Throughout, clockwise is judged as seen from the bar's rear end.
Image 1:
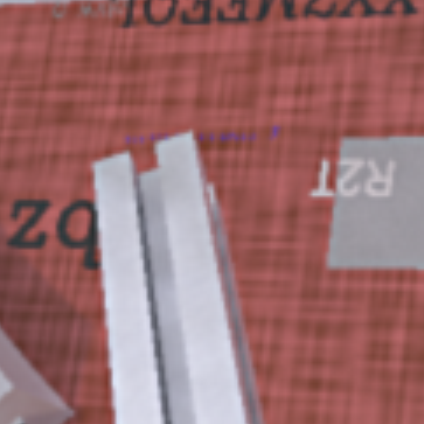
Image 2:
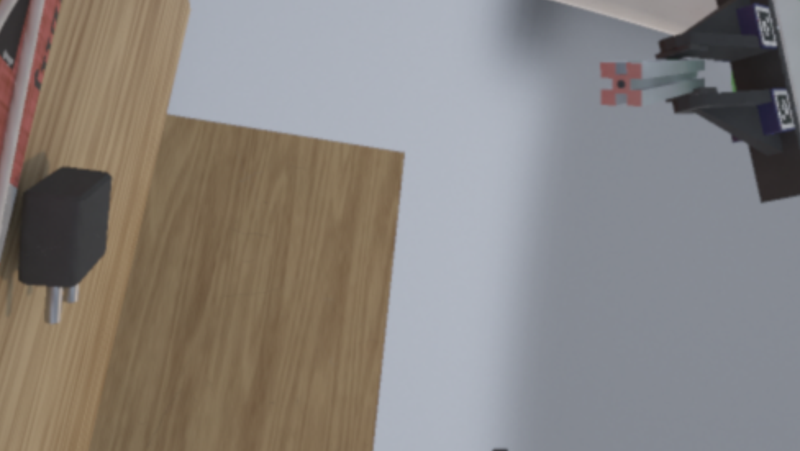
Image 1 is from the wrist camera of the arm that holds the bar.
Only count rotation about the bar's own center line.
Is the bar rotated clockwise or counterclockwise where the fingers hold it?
Counterclockwise
